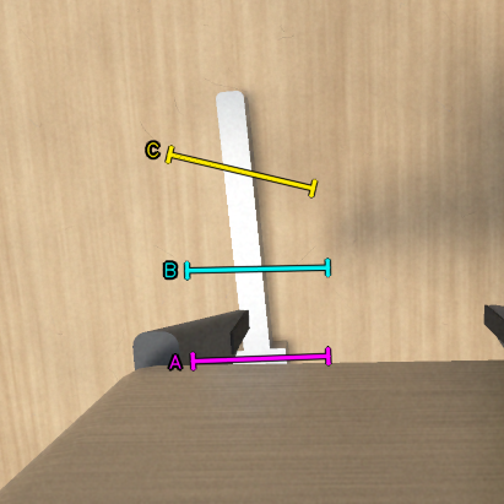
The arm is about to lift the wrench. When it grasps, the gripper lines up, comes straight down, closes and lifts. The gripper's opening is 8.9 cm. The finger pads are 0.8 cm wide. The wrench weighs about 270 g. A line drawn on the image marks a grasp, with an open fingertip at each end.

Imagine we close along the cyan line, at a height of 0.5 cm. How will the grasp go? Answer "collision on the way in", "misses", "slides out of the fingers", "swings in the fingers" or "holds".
holds
